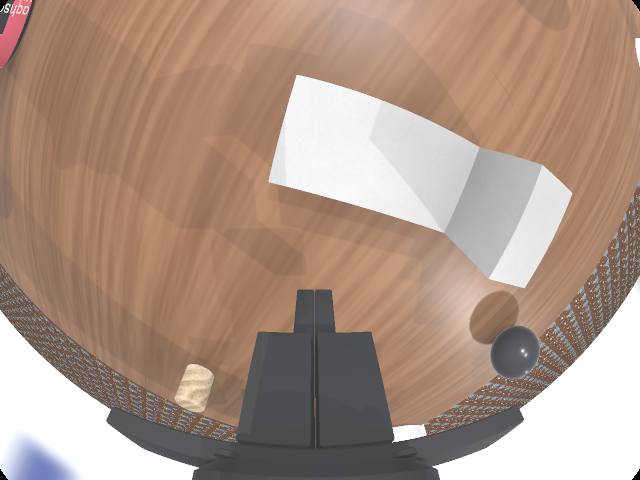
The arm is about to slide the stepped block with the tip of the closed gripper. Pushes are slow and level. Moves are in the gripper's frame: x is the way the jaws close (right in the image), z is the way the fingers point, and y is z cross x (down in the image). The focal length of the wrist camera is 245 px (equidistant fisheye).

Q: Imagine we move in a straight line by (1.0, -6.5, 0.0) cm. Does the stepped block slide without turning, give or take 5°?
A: No.

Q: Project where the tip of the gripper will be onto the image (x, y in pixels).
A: (345, 140)

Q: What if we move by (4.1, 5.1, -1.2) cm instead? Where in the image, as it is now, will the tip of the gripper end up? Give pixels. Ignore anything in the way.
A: (387, 374)
